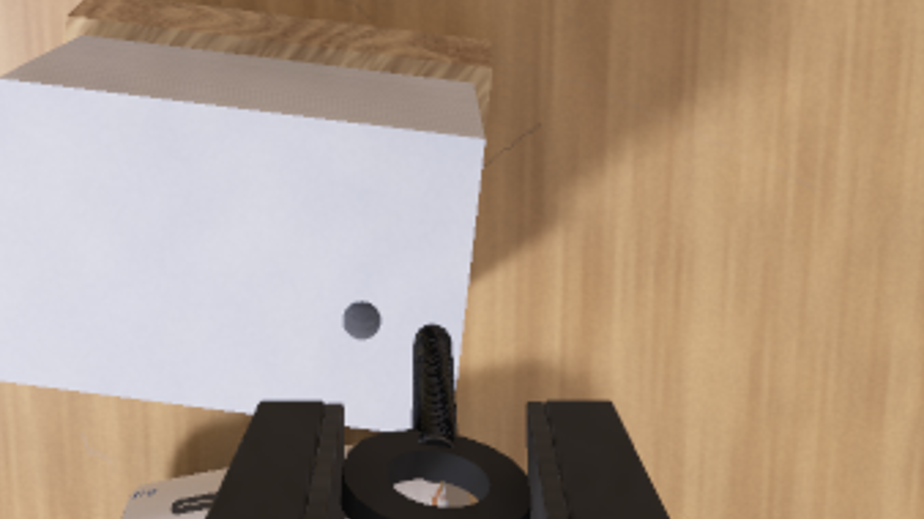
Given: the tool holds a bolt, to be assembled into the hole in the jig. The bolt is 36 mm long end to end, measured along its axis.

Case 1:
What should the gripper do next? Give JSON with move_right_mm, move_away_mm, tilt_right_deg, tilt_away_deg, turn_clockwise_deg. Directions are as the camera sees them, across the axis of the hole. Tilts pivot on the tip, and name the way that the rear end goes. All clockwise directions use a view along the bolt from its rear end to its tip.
{"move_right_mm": -7.7, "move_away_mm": 3.5, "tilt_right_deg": 0, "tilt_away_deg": 0, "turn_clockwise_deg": 0}
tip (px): [432, 342]
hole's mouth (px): [361, 320]
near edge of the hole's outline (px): [363, 301]
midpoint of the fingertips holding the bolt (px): [435, 471]
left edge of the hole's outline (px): [342, 319]
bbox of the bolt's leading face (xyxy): [413, 323, 451, 361]
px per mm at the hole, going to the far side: 8.9
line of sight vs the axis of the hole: 21 degrees
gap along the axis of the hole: 13.2 mm
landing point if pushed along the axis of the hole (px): [432, 294]
